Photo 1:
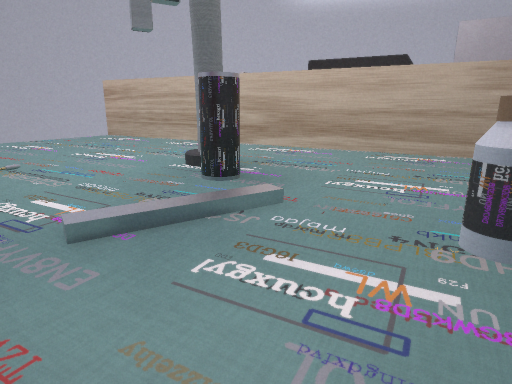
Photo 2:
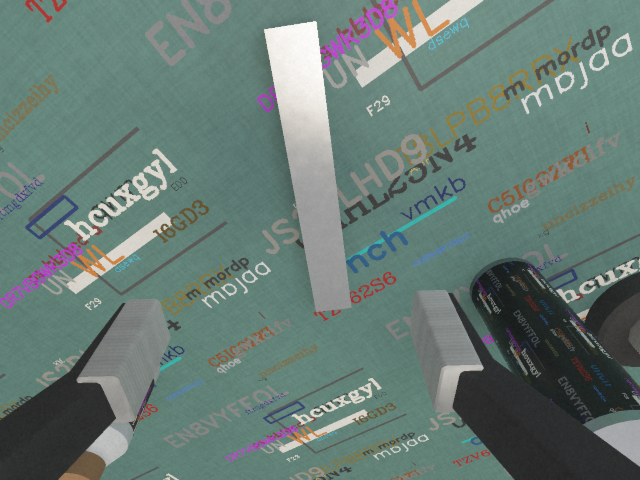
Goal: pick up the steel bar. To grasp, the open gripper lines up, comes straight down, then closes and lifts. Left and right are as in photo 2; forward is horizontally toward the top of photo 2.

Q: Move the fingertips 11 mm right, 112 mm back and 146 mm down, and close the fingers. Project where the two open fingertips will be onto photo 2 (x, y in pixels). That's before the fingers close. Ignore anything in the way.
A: (271, 300) and (366, 297)

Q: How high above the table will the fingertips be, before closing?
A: 7 mm

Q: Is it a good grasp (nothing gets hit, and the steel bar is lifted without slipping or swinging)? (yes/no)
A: no

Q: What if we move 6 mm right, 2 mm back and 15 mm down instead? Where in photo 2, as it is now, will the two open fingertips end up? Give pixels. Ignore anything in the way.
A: (200, 292) and (419, 286)

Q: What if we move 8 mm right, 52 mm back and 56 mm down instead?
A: (241, 322) and (390, 317)
